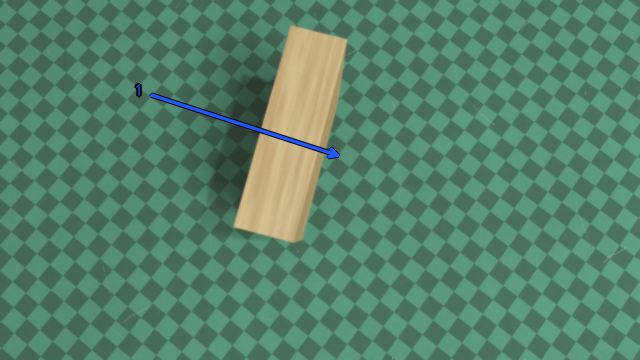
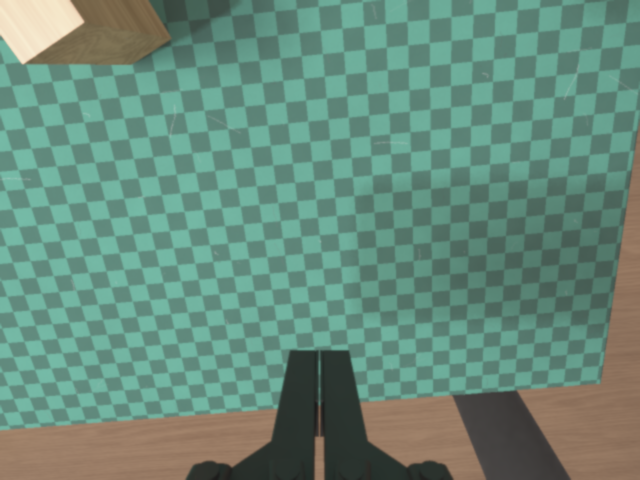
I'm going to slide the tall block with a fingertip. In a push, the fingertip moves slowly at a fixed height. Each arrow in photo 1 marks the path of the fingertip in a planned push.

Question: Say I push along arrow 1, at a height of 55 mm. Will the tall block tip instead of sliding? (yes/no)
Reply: yes
